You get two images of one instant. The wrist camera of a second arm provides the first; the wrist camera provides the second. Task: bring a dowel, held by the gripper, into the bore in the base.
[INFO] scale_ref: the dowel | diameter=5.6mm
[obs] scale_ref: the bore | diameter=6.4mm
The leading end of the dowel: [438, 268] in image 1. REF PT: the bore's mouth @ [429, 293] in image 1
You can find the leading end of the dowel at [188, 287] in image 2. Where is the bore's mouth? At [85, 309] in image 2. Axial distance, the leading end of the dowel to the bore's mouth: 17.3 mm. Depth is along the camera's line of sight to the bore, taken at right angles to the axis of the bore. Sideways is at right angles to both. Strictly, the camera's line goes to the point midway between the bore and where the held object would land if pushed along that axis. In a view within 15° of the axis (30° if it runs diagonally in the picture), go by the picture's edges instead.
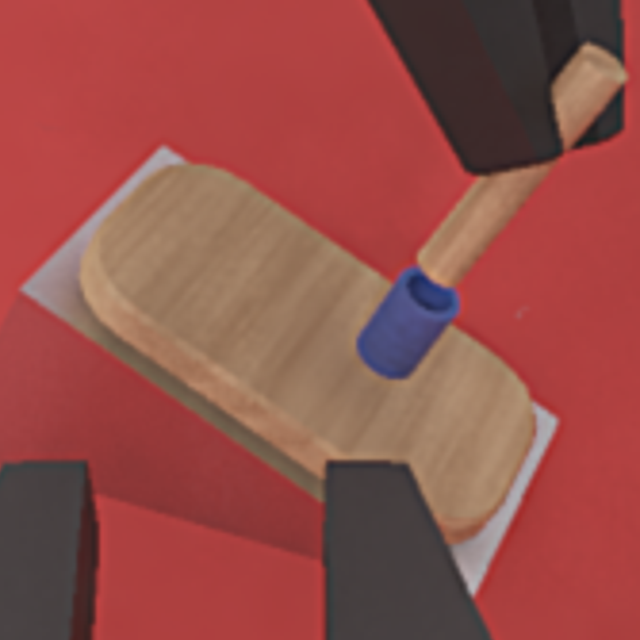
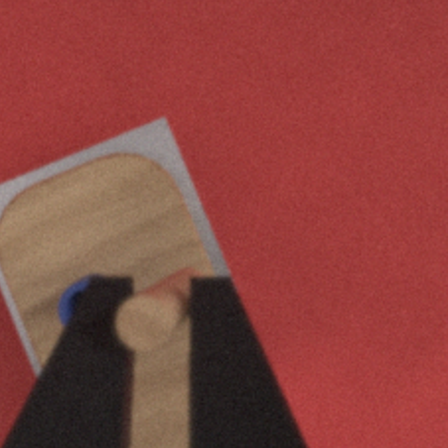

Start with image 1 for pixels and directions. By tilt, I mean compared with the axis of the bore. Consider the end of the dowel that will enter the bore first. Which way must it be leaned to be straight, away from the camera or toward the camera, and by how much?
Away from the camera, 7°
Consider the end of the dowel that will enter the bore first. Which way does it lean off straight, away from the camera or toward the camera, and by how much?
Toward the camera, 7°
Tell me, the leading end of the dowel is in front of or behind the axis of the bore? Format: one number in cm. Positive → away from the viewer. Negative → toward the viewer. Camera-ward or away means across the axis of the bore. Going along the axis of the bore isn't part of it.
-1.73
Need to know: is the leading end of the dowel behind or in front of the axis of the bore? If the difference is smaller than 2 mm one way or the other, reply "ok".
in front
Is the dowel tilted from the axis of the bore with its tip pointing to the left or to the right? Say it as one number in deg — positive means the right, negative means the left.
-3
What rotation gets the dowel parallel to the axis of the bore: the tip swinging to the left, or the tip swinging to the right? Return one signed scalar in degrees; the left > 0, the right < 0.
-3
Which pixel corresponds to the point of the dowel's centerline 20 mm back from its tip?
[540, 142]
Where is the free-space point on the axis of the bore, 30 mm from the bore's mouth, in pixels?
[548, 127]
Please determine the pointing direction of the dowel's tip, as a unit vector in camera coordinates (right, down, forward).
[-0.50, 0.70, 0.52]
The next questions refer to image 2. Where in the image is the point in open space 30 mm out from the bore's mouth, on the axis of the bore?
[53, 344]
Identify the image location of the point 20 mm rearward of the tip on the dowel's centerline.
[162, 307]
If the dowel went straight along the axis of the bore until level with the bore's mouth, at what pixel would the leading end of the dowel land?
[190, 274]
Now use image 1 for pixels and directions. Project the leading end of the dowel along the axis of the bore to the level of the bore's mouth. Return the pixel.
[371, 363]
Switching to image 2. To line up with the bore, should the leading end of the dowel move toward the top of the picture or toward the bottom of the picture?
down
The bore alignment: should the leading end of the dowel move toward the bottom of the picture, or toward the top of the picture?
down
